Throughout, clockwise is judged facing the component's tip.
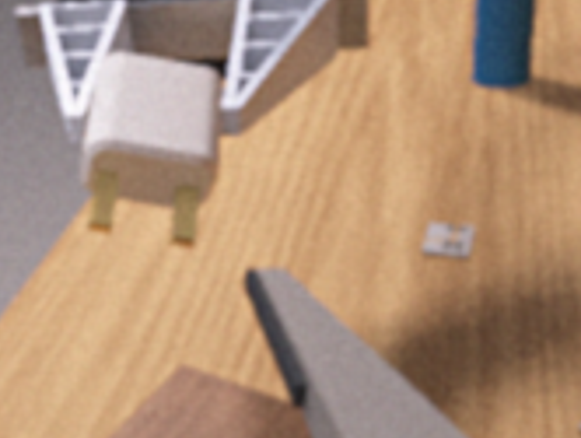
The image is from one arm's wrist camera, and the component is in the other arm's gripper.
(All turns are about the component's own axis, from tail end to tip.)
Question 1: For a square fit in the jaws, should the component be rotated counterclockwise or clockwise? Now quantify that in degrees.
counterclockwise, 19°
